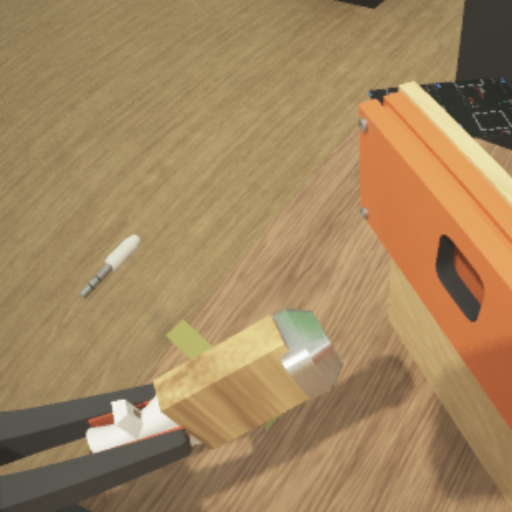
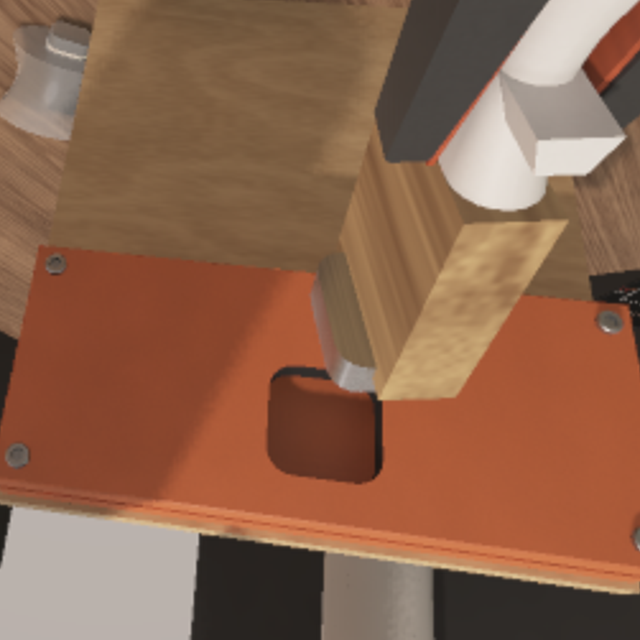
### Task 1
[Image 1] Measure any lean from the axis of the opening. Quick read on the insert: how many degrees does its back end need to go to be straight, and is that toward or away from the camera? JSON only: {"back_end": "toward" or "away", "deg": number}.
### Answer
{"back_end": "toward", "deg": 10}
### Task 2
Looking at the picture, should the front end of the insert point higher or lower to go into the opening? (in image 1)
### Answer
lower
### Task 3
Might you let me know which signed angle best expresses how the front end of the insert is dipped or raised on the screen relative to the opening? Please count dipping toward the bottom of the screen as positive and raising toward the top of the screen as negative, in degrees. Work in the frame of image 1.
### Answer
-6°
